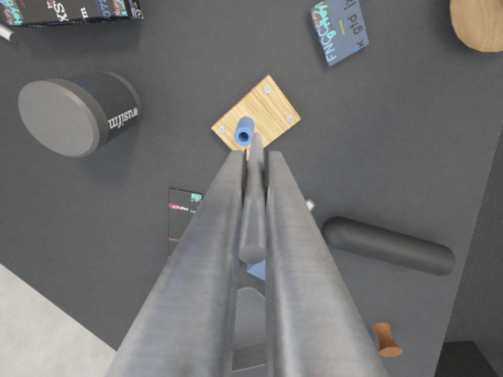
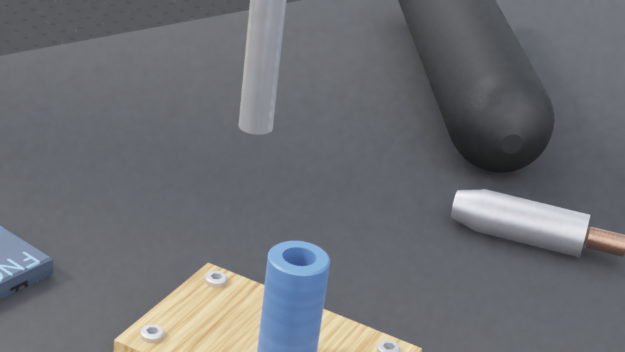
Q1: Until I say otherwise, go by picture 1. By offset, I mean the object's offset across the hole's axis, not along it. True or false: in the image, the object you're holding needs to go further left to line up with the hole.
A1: True
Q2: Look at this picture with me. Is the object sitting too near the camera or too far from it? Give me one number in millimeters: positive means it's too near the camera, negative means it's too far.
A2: +9.6 mm
